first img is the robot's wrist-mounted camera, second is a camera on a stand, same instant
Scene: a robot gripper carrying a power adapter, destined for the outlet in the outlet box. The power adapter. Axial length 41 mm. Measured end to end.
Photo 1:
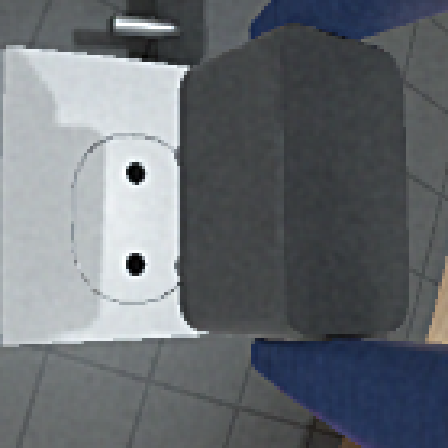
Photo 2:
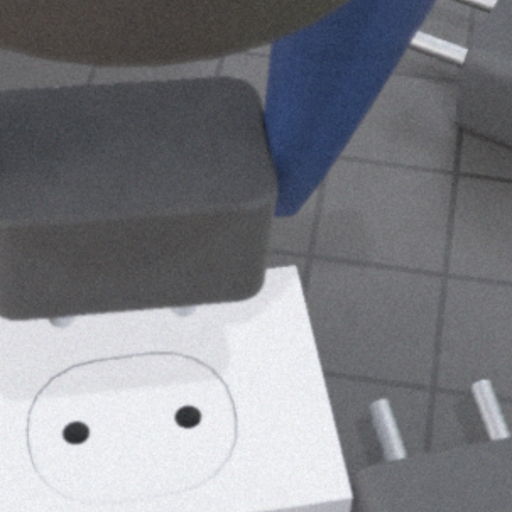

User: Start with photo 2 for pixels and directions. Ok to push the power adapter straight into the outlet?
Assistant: Not yet. Swing the power adapter's back end 3 deg left and 2 deg to the far side, pivoting on its tip. Shift the power adapter 4 mm to the near side. Then slide it straight in.
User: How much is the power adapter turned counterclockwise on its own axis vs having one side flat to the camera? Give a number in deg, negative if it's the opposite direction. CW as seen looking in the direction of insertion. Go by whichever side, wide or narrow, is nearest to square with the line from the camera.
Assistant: 6
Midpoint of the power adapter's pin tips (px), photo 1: [183, 210]
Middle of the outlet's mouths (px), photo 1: [135, 218]
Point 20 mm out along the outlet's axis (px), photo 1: [182, 213]
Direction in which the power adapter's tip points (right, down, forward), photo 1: [-0.52, 0.00, 0.86]
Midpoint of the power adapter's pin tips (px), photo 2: [122, 312]
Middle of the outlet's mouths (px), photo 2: [132, 424]
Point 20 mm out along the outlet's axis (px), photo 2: [127, 358]
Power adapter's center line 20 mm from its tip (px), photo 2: [122, 237]
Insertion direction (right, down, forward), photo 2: [-0.03, 0.63, 0.77]
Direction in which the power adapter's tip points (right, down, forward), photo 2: [-0.08, 0.60, 0.79]
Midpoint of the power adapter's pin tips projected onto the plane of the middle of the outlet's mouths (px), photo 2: [130, 406]
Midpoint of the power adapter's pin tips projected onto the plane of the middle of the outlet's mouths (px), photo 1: [119, 217]
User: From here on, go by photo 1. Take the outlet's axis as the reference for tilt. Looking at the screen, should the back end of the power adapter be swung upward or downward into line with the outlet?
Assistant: downward
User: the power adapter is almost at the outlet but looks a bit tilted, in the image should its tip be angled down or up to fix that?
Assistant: its tip should be angled up.
